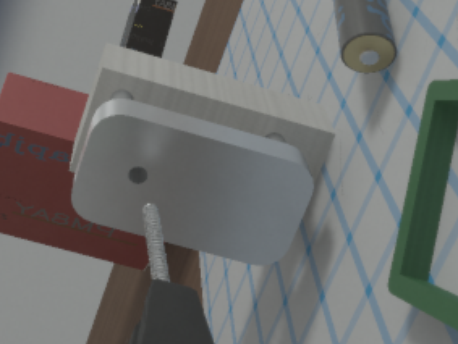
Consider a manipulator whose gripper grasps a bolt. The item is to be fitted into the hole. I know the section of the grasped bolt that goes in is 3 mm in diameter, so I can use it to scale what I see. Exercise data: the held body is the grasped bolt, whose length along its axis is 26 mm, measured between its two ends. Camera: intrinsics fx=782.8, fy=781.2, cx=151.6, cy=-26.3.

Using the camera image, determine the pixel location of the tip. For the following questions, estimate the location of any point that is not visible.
(150, 209)
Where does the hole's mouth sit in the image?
(138, 175)
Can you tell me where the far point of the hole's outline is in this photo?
(137, 183)
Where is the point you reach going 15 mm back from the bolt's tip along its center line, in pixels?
(160, 276)
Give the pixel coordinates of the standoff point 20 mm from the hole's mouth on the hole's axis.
(136, 239)
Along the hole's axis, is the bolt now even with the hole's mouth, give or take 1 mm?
No
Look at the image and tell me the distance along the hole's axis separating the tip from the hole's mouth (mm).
9.9 mm
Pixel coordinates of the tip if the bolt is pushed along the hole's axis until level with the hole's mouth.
(150, 179)
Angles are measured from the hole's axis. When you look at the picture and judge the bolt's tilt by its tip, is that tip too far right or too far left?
The tip is too far left.
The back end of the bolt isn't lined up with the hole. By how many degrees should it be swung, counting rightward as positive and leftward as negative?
-7°
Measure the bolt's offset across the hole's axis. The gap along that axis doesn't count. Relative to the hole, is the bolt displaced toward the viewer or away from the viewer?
Away from the viewer
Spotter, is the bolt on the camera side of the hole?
No
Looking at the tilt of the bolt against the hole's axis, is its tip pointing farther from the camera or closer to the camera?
Closer
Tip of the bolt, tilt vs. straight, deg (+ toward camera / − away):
12°
